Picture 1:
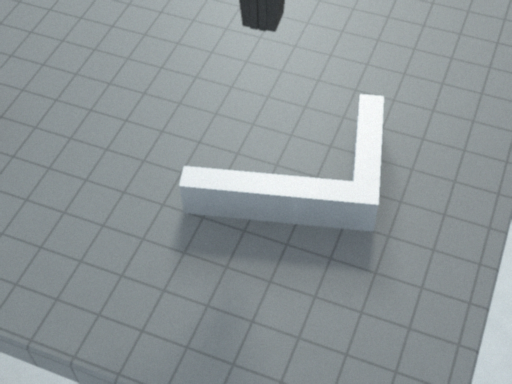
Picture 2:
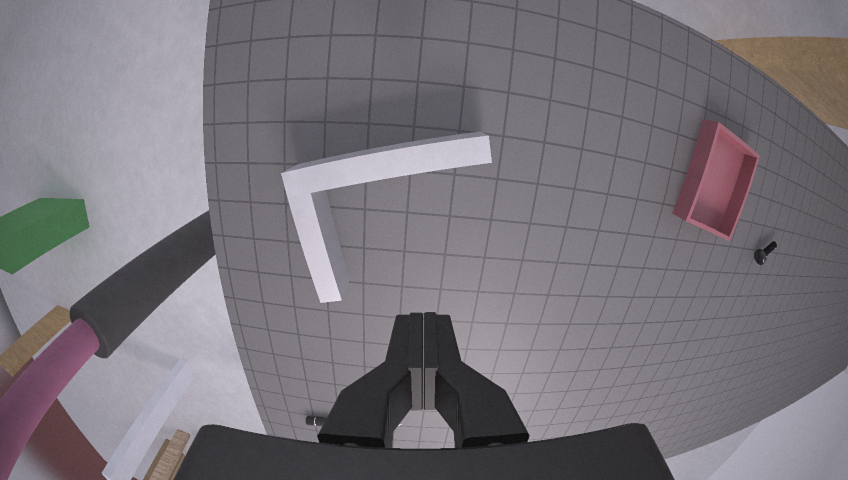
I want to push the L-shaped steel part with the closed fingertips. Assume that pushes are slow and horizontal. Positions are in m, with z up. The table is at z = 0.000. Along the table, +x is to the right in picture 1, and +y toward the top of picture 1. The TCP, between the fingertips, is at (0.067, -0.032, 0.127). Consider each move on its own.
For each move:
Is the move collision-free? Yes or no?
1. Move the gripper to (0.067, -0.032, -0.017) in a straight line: No
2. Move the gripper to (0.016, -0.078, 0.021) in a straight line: No
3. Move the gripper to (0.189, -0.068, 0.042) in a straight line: Yes
